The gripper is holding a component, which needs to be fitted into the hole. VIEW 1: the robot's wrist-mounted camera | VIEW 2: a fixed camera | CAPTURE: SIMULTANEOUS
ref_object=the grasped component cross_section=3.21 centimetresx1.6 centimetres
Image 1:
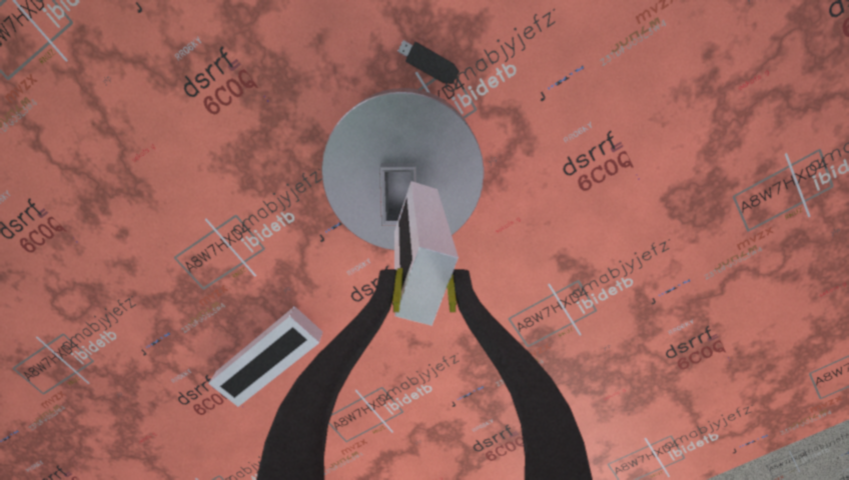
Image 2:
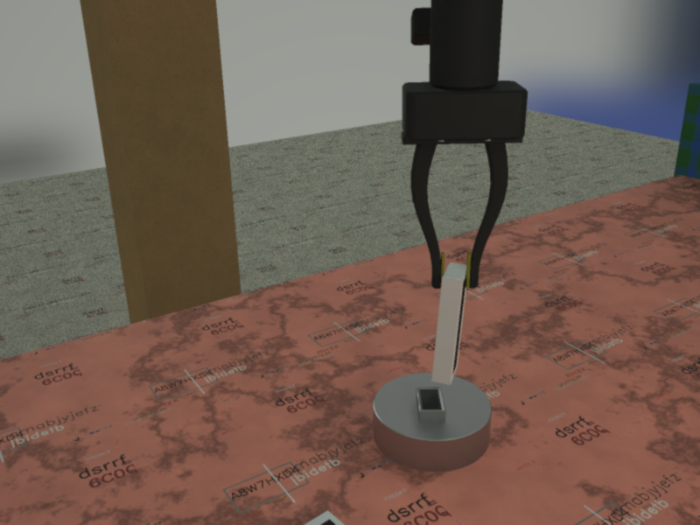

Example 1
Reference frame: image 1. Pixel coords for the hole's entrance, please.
(398, 197)

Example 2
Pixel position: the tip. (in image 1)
(415, 210)

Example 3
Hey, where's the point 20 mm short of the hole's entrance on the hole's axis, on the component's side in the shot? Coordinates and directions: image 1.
(396, 207)

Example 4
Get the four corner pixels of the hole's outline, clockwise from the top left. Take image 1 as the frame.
(384, 172), (410, 172), (411, 222), (385, 222)

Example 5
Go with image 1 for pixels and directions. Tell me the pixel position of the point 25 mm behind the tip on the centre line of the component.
(417, 224)

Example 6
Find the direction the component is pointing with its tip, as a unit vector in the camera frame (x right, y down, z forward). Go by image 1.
[-0.06, -0.37, 0.93]

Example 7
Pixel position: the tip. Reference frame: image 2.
(444, 374)

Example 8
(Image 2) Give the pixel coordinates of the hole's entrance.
(430, 398)

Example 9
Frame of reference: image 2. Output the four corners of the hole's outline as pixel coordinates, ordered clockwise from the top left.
(419, 387), (438, 387), (442, 408), (422, 408)

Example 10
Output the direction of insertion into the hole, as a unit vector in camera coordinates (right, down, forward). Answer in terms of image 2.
[0.02, 0.92, 0.39]

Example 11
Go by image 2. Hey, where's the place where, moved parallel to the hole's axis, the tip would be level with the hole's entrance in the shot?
(443, 398)

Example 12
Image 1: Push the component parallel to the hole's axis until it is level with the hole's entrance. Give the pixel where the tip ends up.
(416, 198)

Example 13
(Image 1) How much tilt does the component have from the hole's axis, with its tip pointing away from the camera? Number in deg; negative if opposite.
0

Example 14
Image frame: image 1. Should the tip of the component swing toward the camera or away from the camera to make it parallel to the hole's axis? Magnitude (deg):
0 degrees

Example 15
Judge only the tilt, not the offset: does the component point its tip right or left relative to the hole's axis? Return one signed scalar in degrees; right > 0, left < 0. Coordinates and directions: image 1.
-3

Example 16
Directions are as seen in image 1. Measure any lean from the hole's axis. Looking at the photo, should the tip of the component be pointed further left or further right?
It should be pointed further right.

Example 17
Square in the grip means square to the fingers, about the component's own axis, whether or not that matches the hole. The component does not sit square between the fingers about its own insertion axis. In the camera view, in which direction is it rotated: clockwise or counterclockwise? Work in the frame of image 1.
Clockwise

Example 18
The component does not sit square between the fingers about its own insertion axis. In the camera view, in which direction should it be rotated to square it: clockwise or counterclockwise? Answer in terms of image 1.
Counterclockwise

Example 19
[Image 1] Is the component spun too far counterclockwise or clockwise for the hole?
Clockwise

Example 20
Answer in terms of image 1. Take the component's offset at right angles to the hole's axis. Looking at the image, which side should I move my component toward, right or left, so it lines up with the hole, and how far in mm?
Left, 11.5 mm
